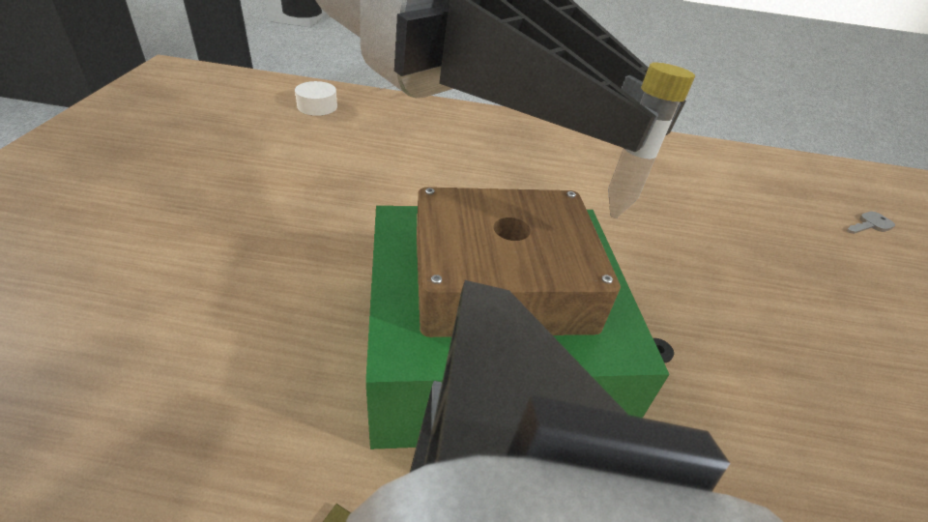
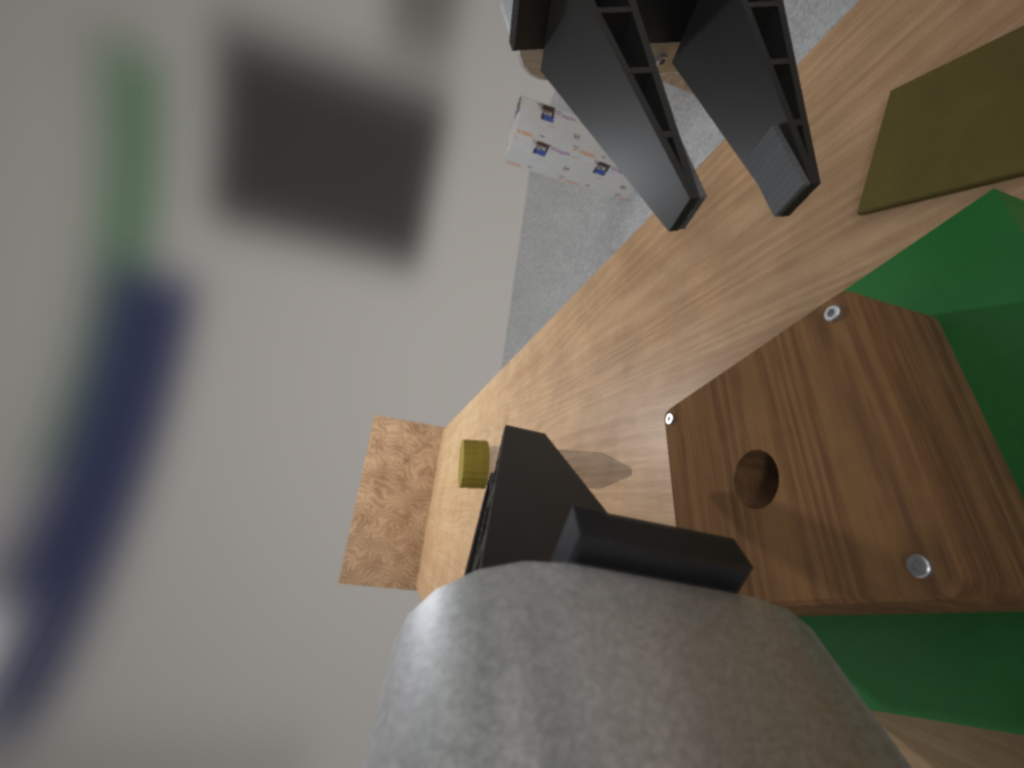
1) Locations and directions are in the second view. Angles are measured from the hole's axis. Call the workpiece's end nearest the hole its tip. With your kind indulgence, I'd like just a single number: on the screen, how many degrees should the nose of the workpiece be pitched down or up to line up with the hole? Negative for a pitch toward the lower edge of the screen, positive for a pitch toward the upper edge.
-6°

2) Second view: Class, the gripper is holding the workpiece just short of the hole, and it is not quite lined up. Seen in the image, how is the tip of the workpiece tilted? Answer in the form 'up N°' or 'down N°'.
up 6°

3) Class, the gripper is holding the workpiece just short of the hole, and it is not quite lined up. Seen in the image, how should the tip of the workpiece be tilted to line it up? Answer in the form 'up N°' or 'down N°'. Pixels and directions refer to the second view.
down 6°

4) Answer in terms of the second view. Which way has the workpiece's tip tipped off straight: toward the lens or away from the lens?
Toward the lens, by 2°.

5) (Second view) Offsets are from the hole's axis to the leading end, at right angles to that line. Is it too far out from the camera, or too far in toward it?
Too far out from the camera, 40.2 mm.

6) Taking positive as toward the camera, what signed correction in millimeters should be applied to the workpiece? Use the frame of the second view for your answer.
+40.2 mm
